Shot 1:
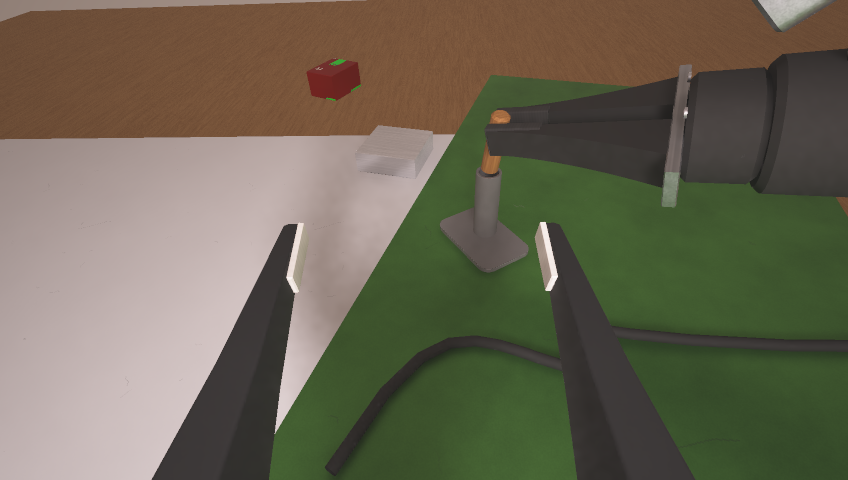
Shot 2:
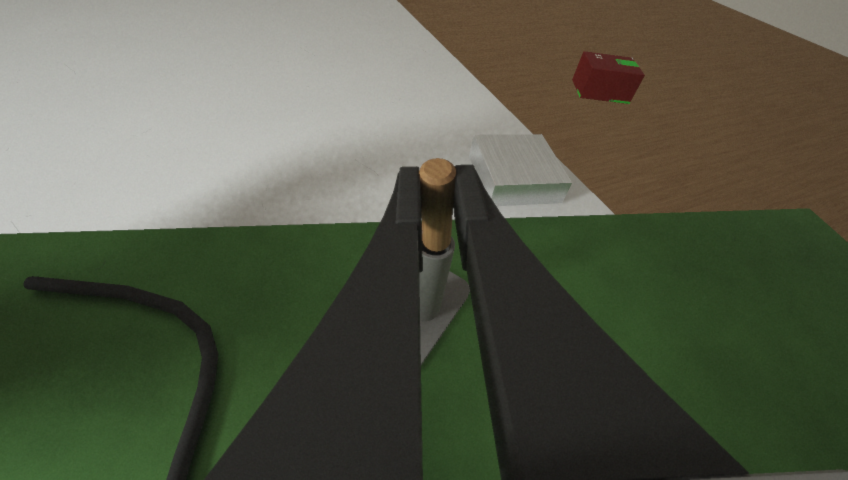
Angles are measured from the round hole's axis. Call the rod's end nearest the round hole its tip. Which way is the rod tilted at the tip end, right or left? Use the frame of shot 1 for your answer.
Left

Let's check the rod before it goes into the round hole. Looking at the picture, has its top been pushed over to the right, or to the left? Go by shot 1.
Right

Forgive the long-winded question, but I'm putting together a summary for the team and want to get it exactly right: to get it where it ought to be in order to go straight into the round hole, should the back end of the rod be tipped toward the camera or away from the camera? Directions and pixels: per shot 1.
Away

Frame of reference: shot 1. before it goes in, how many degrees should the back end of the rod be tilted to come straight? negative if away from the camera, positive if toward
-8.9°

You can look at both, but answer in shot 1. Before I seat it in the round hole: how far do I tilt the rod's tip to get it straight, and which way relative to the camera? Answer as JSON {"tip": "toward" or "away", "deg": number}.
{"tip": "toward", "deg": 8.9}

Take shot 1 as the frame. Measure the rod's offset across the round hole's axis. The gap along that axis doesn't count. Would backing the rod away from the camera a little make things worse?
Yes

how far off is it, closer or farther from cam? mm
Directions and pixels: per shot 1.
farther, 0.7 mm
